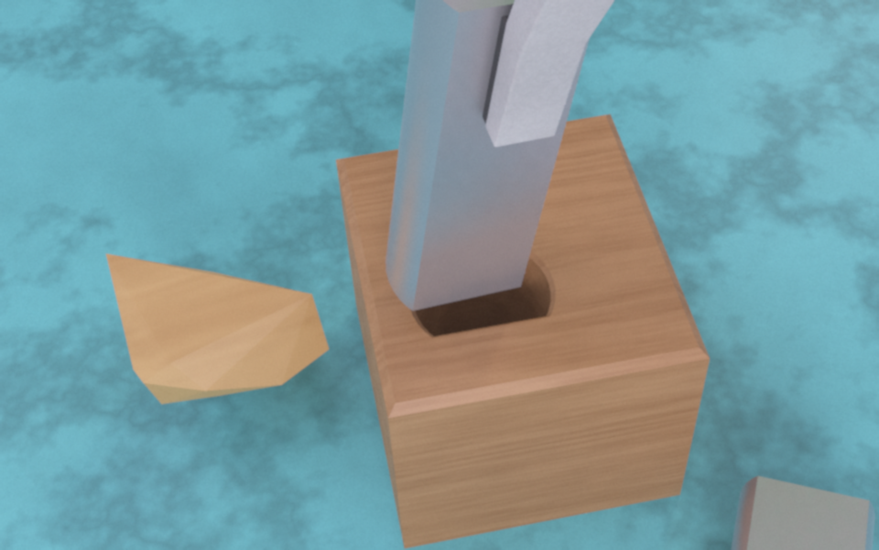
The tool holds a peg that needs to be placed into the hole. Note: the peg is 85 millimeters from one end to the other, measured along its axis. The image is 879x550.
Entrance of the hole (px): [481, 292]
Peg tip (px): [454, 266]
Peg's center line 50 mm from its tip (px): [485, 109]
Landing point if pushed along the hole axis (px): [455, 283]
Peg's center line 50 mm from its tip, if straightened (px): [447, 92]
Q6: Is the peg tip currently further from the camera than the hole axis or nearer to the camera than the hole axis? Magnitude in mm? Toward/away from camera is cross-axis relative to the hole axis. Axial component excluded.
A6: Further, 2.6 mm
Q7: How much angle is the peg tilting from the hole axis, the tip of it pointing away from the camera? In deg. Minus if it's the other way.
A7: +5
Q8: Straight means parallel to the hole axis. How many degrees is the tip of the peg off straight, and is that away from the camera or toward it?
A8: 5°, away from the camera
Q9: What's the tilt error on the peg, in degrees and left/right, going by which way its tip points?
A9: 8° left
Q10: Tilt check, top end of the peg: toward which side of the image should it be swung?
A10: Left
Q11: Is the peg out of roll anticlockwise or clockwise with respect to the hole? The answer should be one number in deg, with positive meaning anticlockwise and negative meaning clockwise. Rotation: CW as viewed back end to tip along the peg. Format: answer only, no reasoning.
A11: +7
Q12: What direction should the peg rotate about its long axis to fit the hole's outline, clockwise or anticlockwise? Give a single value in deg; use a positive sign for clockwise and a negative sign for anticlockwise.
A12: +7
